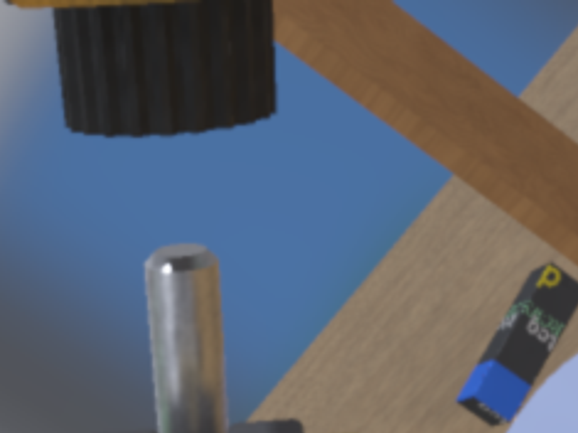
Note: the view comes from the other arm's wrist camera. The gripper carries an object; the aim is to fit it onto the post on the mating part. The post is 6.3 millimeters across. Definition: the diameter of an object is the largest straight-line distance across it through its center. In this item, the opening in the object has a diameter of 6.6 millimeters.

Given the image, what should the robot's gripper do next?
It's lined up and straight, so slide it straight on.
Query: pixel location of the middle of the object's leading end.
(171, 118)
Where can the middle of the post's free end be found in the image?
(180, 250)
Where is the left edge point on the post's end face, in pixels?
(155, 252)
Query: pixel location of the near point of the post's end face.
(181, 256)
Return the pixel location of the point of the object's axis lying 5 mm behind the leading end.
(166, 51)
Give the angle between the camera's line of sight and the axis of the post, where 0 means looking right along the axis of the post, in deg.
76
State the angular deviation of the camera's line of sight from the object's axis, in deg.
81
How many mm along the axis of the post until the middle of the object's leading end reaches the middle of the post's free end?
10.6 mm
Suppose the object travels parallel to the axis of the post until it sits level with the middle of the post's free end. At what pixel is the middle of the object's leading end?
(180, 250)
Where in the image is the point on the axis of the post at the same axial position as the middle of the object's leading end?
(171, 118)
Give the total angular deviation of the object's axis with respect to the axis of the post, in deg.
0
